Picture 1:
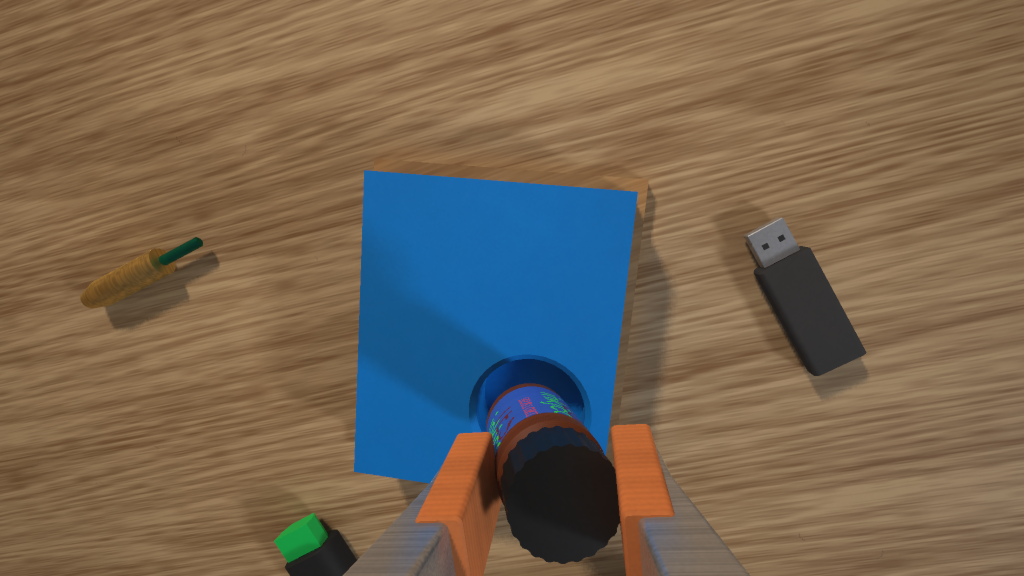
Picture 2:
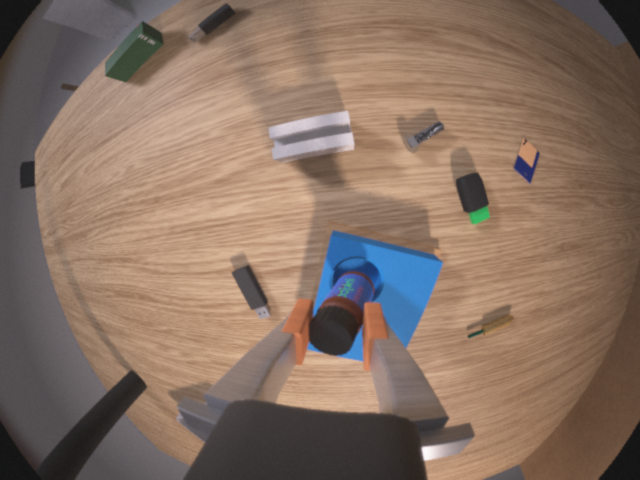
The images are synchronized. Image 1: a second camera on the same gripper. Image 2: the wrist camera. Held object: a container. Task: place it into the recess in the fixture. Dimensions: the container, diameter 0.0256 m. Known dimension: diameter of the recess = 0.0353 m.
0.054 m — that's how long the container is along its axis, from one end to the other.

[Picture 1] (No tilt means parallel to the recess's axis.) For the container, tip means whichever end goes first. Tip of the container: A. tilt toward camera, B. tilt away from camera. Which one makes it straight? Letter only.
A
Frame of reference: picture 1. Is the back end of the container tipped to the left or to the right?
right
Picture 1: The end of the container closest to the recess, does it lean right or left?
It leans left.
